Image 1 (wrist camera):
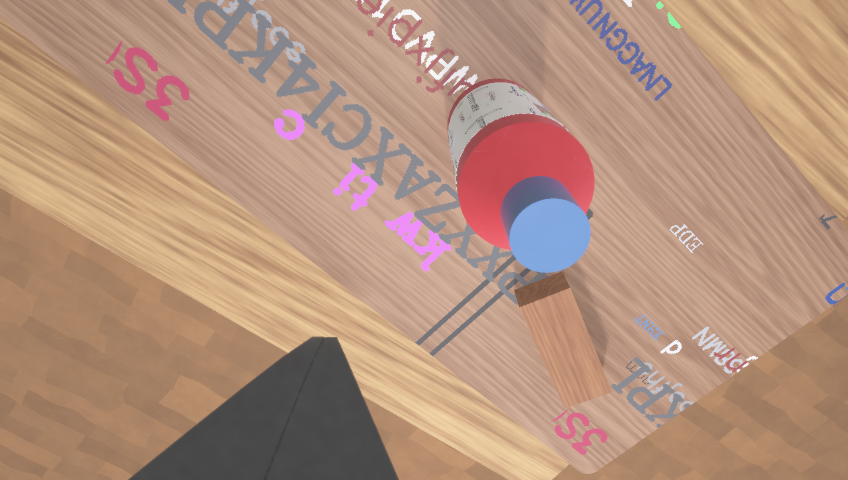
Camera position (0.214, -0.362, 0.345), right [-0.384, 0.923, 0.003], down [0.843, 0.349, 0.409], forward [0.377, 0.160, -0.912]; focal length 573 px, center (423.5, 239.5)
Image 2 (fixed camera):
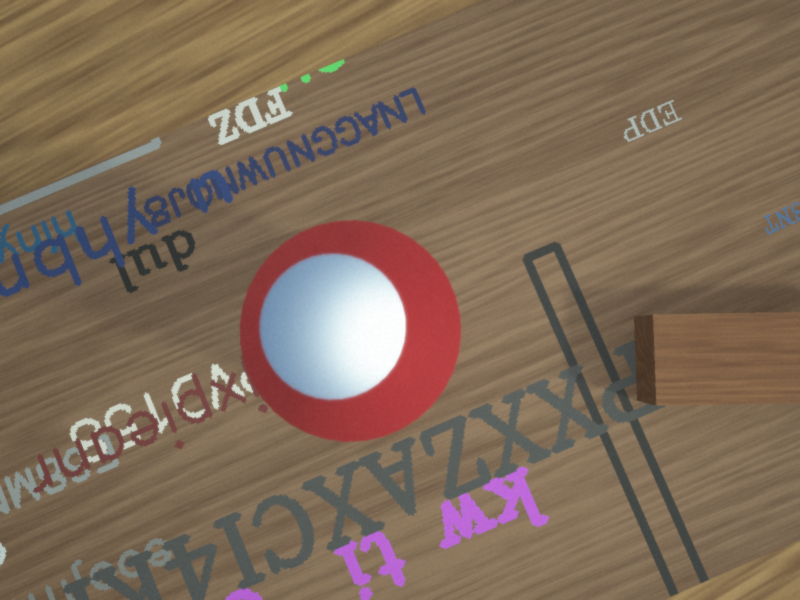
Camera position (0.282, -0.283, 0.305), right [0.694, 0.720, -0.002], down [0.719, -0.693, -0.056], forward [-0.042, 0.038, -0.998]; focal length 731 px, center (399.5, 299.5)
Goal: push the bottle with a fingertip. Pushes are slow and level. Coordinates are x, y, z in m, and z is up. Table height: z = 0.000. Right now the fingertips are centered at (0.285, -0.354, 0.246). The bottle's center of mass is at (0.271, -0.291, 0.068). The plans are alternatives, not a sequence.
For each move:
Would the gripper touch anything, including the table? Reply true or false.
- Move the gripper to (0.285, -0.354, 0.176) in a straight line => false
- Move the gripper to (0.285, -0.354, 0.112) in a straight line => false
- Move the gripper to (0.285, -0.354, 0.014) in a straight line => true
